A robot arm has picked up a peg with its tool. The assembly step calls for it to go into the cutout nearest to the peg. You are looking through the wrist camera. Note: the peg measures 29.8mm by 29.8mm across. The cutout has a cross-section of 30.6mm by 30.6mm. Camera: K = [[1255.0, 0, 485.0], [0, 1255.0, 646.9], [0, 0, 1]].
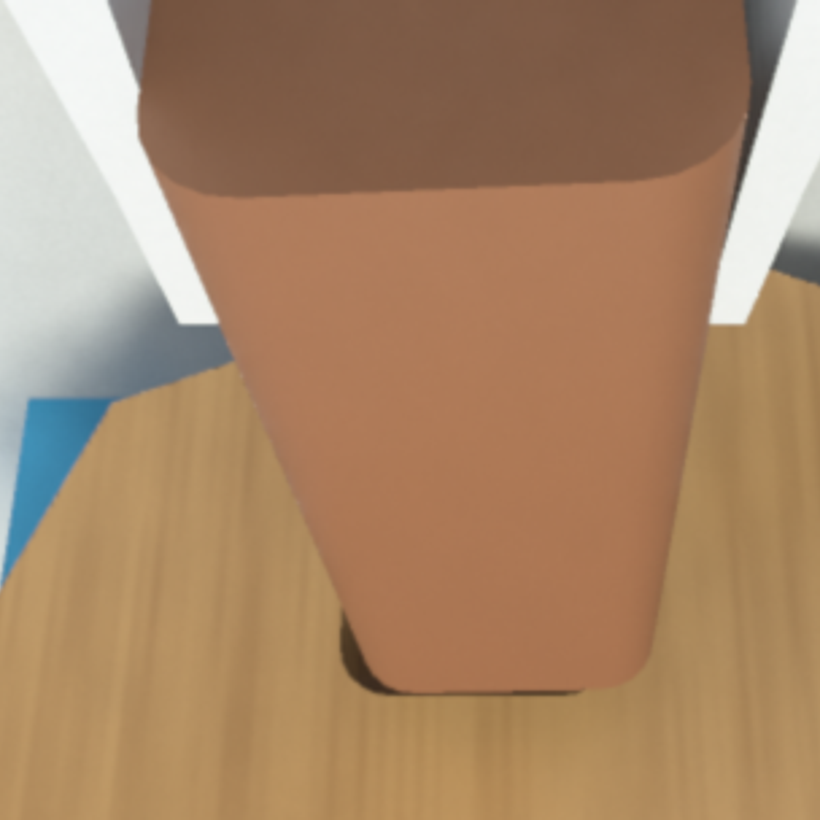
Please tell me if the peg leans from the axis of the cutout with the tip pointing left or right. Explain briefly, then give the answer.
Tip at (506, 557)
50 mm back along its center line: (472, 246)
If it were straight, that would be at (517, 244)
The difference has a component of 44.8 px left
At about 14.74 px/mm, that's 44.8 / 14.74 = 3.0 mm
Its rear end leans asin(3.0 / 50) = 3° that way, so its tip points right
Answer: Right
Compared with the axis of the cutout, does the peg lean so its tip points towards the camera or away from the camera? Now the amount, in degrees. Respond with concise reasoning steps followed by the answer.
If it were straight, the peg would be seen about 25° from end-on
It's seen about 25° from end-on
Its rear end leans 25 - 25 = 0°
Answer: 0 degrees
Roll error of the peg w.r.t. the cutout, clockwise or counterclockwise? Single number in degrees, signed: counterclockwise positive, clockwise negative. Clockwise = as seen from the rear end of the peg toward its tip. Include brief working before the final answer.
Across its tip, its midline runs from (365, 560) to (648, 553)
Matched to the cutout, that would run from (365, 560) to (648, 553)
So it's rolled about 0°
Answer: 0
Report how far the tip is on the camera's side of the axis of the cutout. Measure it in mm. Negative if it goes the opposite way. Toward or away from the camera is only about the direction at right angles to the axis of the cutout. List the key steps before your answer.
Tip at (506, 557), cutout at (476, 569)
Gap along the axis ≈ 11.3 mm
Pushed straight in, it lands at (504, 599)
Its miss has a component of 29.5 px towards the camera
Scale that way ≈ 8.04 px/mm
Offset = 29.5 / 8.04 = 3.7 mm
Answer: 3.7
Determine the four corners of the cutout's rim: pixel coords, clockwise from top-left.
(348, 451), (605, 451), (615, 696), (337, 696)
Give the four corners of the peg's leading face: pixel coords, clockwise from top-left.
(370, 437), (642, 428), (655, 688), (360, 694)
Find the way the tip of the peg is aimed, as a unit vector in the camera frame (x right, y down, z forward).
[0.06, 0.35, 0.93]
